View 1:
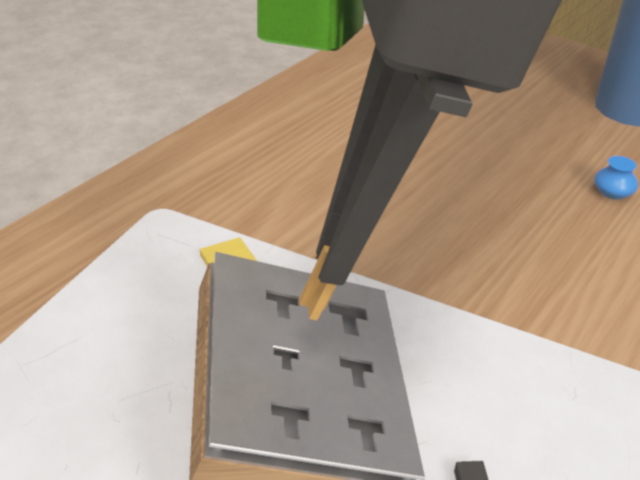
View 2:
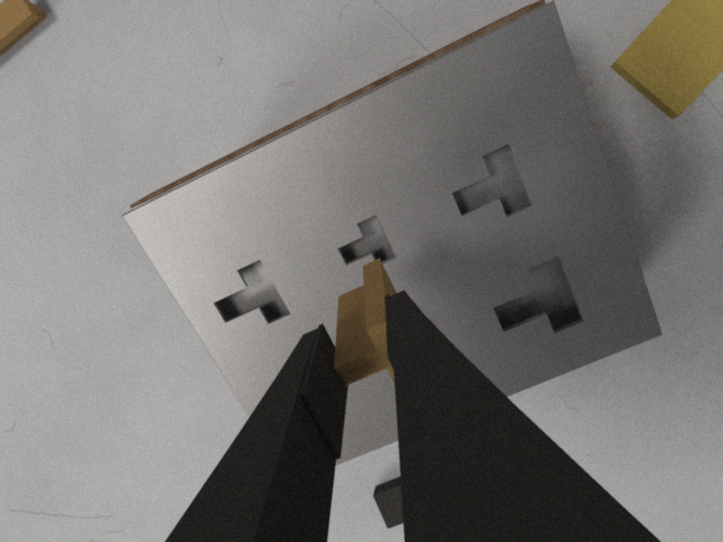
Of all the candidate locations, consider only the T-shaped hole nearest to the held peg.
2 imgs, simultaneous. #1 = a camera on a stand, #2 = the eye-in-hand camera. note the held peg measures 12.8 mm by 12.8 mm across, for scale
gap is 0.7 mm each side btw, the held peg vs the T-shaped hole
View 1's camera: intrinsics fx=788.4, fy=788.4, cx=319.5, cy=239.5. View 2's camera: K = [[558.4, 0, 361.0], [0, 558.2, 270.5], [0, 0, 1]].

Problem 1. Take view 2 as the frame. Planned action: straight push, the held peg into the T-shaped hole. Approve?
Yes. It's lined up and straight, so push it straight in.
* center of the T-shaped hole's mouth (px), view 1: (287, 358)
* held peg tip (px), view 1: (311, 311)
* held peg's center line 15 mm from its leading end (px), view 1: (322, 289)
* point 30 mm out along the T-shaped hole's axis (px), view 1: (307, 318)
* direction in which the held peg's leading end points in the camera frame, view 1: [-0.35, 0.75, 0.56]
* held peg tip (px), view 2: (366, 291)
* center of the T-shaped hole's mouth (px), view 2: (364, 247)
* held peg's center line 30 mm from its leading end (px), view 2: (370, 348)
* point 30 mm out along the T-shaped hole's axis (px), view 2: (365, 282)
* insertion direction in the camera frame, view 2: [-0.01, -0.33, 0.94]
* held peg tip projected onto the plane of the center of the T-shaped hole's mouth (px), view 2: (364, 247)
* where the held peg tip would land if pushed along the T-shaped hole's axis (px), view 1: (287, 359)
